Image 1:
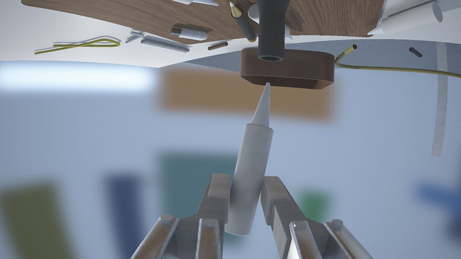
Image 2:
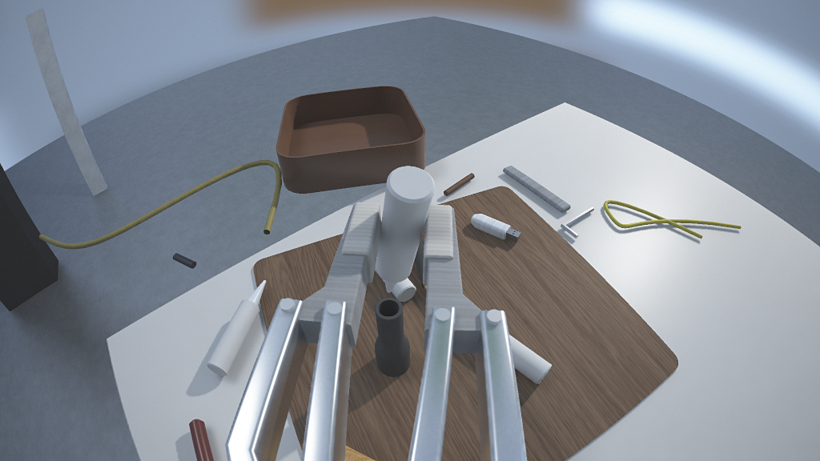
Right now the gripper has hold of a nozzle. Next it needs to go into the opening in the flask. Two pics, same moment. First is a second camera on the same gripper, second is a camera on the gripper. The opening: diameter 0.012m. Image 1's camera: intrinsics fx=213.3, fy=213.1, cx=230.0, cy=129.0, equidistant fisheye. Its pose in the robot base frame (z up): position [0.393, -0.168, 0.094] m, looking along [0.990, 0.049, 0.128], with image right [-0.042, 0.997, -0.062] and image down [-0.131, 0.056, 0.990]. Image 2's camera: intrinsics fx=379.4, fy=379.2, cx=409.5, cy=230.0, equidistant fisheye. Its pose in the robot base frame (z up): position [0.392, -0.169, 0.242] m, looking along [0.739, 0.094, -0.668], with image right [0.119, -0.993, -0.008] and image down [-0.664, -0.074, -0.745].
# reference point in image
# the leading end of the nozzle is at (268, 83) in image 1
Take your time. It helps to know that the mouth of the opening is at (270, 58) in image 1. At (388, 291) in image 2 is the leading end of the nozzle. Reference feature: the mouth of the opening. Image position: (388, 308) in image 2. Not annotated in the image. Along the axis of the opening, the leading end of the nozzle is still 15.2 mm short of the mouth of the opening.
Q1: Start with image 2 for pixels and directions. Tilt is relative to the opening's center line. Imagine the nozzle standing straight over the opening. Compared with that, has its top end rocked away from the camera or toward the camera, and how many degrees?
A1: Toward the camera, 15.1 degrees.
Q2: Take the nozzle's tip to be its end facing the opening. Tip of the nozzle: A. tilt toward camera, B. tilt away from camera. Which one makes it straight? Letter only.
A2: A
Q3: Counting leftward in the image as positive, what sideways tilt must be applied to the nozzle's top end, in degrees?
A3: 6.7°
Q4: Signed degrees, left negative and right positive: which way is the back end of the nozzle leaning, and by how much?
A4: +6.7°
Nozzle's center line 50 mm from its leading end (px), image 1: (251, 165)
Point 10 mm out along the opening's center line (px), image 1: (270, 74)
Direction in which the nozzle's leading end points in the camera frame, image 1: [0.22, -0.97, 0.11]
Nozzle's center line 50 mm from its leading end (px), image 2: (398, 243)
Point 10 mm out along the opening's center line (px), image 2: (387, 297)
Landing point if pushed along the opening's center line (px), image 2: (390, 307)
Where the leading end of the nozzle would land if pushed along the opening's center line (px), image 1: (269, 58)
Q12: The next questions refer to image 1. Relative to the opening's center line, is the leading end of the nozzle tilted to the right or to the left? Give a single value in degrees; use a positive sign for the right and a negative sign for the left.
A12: 6.7
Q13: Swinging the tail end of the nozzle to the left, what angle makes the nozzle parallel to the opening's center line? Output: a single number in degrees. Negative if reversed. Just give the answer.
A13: -6.7
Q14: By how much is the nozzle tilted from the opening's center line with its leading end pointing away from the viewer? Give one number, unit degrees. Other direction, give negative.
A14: 15.0
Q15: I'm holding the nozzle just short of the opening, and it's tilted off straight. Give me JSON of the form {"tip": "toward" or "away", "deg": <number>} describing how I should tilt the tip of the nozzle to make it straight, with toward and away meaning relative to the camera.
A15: {"tip": "toward", "deg": 15.0}
